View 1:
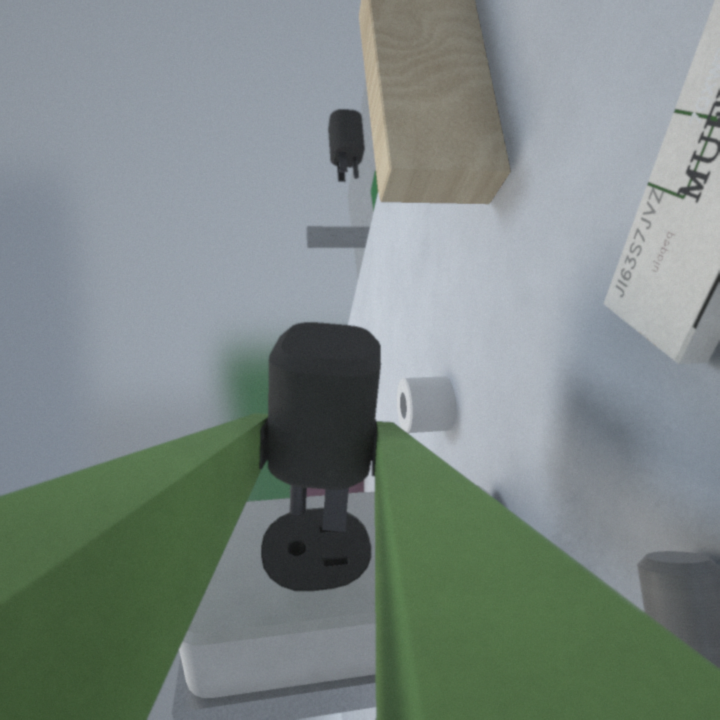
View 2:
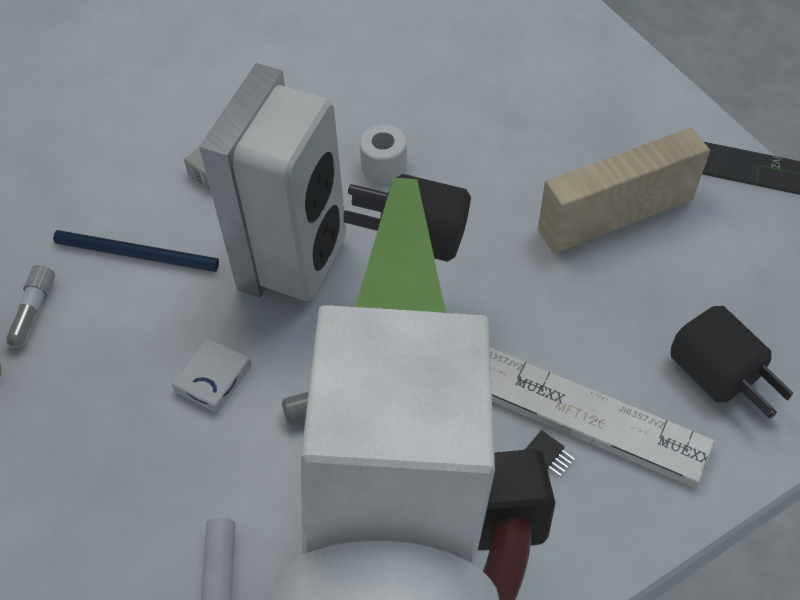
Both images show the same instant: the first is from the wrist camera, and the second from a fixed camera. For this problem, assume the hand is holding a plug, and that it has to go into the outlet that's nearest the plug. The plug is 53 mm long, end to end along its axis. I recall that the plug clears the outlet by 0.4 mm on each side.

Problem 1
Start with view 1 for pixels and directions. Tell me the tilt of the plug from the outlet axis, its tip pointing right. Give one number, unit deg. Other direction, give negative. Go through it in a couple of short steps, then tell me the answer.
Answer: Tip at [318, 513]
50 mm back along its center line: [327, 352]
If it were straight, that would be at [319, 361]
The difference has a component of 8.0 px right
At about 4.08 px/mm, that's 8.0 / 4.08 = 2.0 mm
Its tail end leans asin(2.0 / 50) = 2° that way, so its tip points left
So: -2

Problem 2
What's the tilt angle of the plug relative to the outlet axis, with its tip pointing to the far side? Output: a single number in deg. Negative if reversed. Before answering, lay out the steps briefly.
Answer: If it were straight, the plug would be seen about 44° from end-on
It's seen about 51° from end-on
Its tail end leans 51 - 44 = 7° to the far side, so its tip points to the near side
So: -7

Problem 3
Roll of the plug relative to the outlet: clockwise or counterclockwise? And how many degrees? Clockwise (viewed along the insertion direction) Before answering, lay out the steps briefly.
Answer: Across its tip, its midline runs from [289, 511] to [346, 515]
Matched to the outlet, that would run from [289, 514] to [346, 512]
So it's rolled about 12° clockwise
So: 12 degrees clockwise

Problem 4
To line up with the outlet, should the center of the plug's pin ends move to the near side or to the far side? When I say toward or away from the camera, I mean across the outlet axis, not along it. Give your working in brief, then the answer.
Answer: View 1: tip at [318, 513], outlet at [316, 545]
View 2: tip at [348, 198], outlet at [320, 187]
Let g be the gap along the axis, d the offset away from view 1's camera, and s the offset to the right in view 1
s ≈ 0.3 mm
In view 1 it looks 8.7 mm out along the axis: 0.65 g + 0.76 d = 8.7
In view 2 it looks 13.6 mm out along the axis: 0.95 g + 0.21 d + 0.24 s = 13.6
Solving: g = 14.4 mm, d = -0.9 mm
So: Far side
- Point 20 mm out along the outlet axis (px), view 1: [317, 496]
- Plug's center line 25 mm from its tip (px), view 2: [401, 211]
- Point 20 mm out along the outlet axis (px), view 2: [360, 200]
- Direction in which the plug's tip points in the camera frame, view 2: [-0.96, -0.25, 0.12]
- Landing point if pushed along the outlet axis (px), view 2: [319, 189]
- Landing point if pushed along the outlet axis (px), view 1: [317, 548]

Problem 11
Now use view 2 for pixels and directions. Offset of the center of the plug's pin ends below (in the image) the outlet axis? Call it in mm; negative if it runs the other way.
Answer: +1.0
